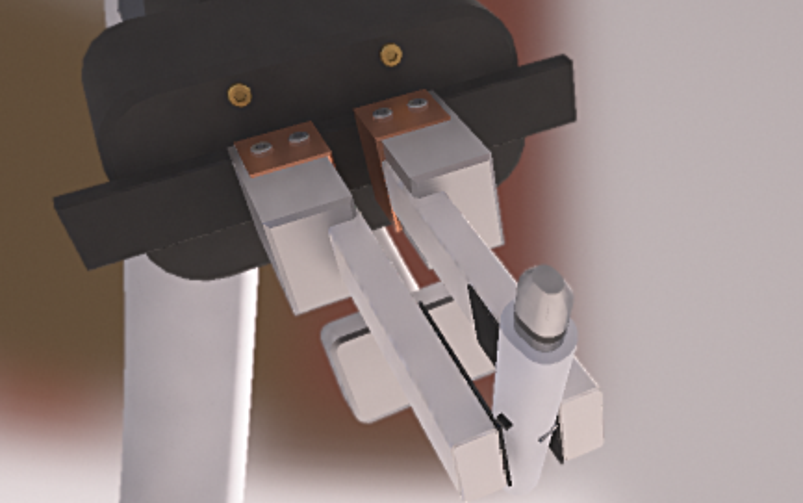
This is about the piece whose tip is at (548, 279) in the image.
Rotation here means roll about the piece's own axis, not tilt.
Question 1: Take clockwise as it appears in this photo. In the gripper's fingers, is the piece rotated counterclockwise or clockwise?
counterclockwise
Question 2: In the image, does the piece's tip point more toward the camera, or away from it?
toward
